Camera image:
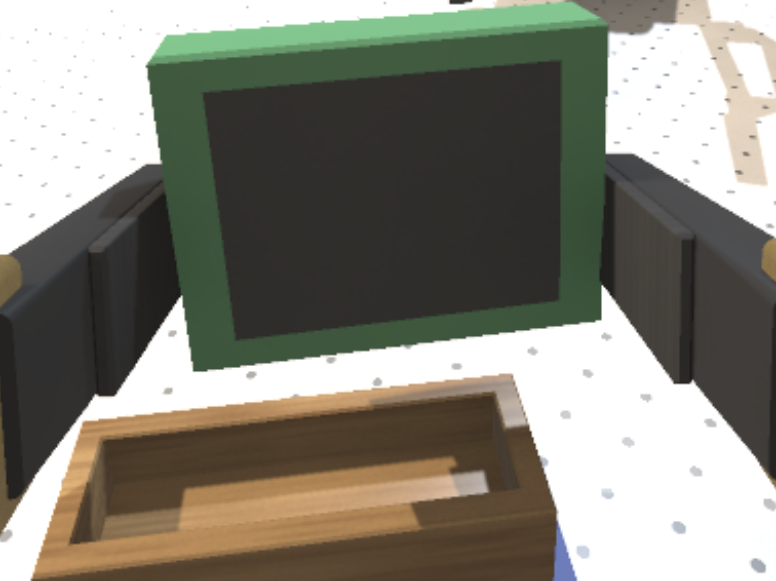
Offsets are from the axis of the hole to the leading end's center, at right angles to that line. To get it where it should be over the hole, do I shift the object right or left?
left

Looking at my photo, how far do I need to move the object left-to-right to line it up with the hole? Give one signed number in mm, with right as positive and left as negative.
-16 mm

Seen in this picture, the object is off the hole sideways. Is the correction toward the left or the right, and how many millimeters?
Toward the left, 16 mm

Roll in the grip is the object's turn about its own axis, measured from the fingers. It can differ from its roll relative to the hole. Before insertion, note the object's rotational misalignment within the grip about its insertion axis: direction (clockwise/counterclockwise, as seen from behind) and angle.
Counterclockwise, 6°

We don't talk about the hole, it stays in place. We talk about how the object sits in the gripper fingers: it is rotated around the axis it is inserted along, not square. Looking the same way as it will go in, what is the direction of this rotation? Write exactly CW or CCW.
CCW

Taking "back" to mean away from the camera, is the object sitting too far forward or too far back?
too far back

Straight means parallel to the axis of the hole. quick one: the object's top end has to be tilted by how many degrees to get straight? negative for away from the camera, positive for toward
+6°
